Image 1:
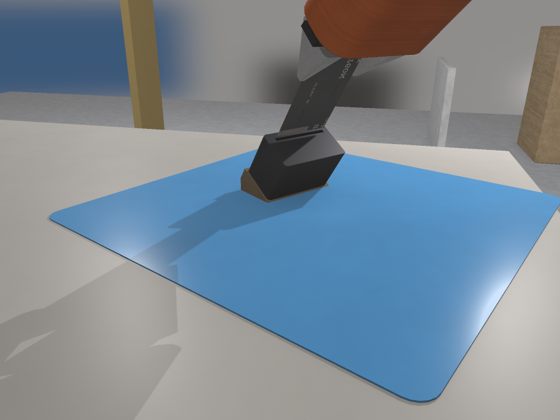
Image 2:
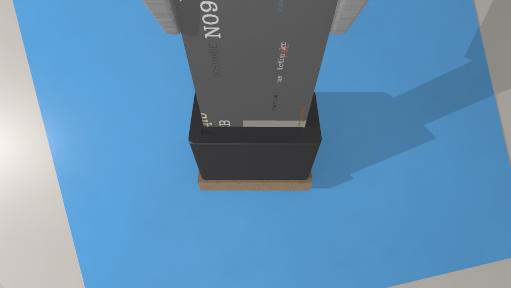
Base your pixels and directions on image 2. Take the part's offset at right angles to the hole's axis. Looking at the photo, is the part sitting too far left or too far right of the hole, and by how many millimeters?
Too far right, 1.1 mm
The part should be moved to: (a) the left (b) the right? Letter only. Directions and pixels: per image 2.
a
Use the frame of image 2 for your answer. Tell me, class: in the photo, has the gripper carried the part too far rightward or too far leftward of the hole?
It has carried it too far rightward.
